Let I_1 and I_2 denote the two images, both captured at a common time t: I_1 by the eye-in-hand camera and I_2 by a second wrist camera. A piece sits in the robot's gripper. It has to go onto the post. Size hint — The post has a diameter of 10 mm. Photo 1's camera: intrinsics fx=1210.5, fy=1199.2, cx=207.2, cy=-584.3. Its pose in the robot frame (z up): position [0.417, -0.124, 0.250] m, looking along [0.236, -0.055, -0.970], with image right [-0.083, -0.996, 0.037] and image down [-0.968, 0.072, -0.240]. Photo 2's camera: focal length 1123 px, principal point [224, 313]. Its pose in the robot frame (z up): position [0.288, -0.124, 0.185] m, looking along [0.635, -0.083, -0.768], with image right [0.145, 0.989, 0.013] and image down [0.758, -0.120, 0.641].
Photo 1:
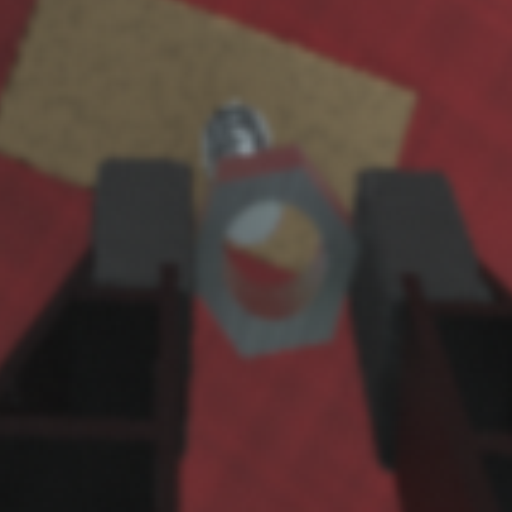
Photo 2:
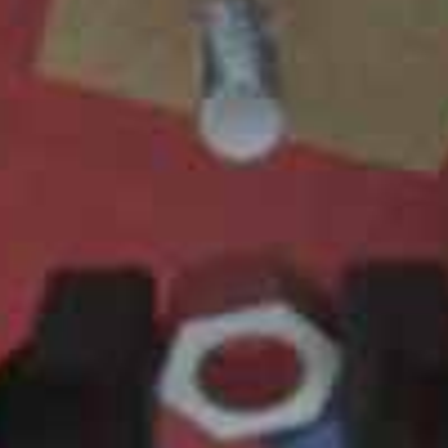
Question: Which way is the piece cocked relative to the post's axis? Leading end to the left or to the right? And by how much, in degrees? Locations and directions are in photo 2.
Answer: left, 3°

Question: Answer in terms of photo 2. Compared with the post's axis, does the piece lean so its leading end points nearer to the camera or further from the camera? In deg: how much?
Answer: nearer, 2°

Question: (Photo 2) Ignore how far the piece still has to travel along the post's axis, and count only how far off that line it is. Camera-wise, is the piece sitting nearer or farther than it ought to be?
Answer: farther

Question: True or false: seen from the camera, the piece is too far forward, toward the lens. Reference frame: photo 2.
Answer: False
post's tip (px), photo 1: [247, 204]
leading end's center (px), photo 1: [270, 229]
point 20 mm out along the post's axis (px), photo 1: [259, 273]
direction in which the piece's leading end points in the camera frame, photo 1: [0.01, 0.27, 0.96]
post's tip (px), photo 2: [242, 125]
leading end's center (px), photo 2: [243, 315]
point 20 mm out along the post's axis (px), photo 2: [247, 227]
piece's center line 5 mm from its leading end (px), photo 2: [247, 349]
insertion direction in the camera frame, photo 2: [-0.01, -0.64, 0.77]
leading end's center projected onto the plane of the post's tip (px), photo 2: [238, 174]
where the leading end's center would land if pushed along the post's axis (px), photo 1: [253, 148]
